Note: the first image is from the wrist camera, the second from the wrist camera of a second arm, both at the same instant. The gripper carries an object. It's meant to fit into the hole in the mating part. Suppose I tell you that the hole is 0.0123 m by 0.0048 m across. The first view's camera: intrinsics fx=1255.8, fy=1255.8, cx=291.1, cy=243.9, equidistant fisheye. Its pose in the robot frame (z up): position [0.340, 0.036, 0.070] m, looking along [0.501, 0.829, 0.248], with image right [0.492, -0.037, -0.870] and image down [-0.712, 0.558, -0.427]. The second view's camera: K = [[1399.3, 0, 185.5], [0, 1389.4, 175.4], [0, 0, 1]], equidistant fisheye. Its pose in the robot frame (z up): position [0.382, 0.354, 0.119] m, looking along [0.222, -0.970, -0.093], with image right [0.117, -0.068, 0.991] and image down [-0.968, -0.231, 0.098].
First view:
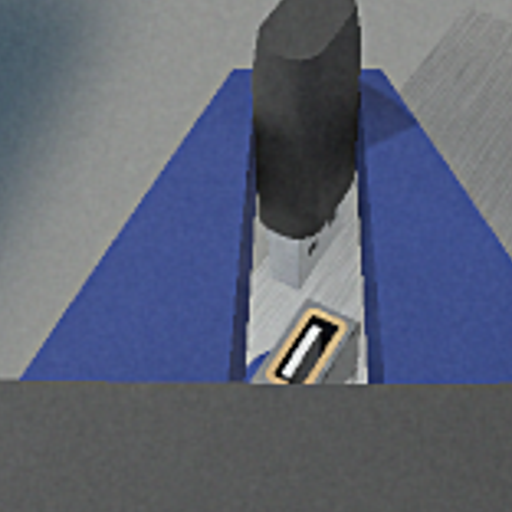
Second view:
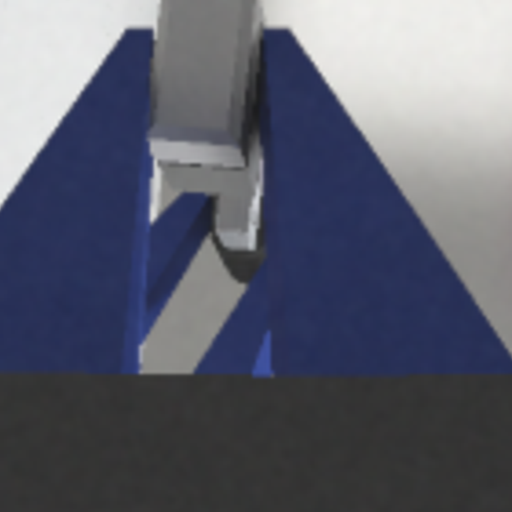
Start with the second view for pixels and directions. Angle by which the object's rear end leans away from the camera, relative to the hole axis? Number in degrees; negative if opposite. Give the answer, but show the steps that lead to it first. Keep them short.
Tip at x=236, y=188
30 mm back along its center line: x=252, y=232
If it were straight, that would be at x=252, y=232
The difference has a component of 0.0 px towards the camera
At about 6.33 px/mm, that's 0.0 / 6.33 = 0.0 mm
Its rear end leans asin(0.0 / 30) = 0° that way
=> 0

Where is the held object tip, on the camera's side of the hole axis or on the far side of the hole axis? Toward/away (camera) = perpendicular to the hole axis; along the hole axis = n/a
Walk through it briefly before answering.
The second view: tip at x=236, y=188, hole at x=222, y=122
The first view: tip at x=306, y=251, hole at x=306, y=350
Let g be the gap along the axis, d the offset away from the second view's camera, and s the offset to the right in the second view
s ≈ -1.2 mm
In the second view it looks 8.9 mm out along the axis: 0.29 g - 0.96 d - 0.01 s = 8.9
In the first view it looks 12.9 mm out along the axis: 0.51 g + 0.5 d + 0.7 s = 12.9
Solving: g = 27.8 mm, d = -0.9 mm
=> Camera's side

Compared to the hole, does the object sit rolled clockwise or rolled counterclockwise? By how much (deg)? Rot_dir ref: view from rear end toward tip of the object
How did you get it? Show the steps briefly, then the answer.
Across its tip, its midline runs from x=219, y=187 to x=253, y=190
Matched to the hole, that would run from x=219, y=187 to x=253, y=190
So it's rolled about 0°
=> 0°

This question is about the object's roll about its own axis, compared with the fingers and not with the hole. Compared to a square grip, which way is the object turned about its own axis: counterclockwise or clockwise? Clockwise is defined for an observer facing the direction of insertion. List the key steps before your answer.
Across its tip, its midline runs from x=219, y=187 to x=253, y=190
Square in the fingers, that would run from x=222, y=179 to x=250, y=197
So it's rolled about 29° clockwise
=> Clockwise

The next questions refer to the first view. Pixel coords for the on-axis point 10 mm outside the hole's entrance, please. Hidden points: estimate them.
x=306, y=315

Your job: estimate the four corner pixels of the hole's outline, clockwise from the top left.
x=312, y=313, x=340, y=326, x=300, y=389, x=272, y=375

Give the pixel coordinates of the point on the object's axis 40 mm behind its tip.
x=307, y=34

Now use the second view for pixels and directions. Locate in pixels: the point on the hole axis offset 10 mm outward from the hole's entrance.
x=230, y=145

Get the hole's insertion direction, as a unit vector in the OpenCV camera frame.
[-0.12, -0.24, -0.96]

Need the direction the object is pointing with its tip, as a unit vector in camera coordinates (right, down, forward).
[-0.12, -0.24, -0.96]

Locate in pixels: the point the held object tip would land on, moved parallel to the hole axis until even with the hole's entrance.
x=215, y=133

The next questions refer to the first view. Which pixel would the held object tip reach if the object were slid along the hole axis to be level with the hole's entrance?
x=306, y=359

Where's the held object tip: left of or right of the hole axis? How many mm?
0.0 mm
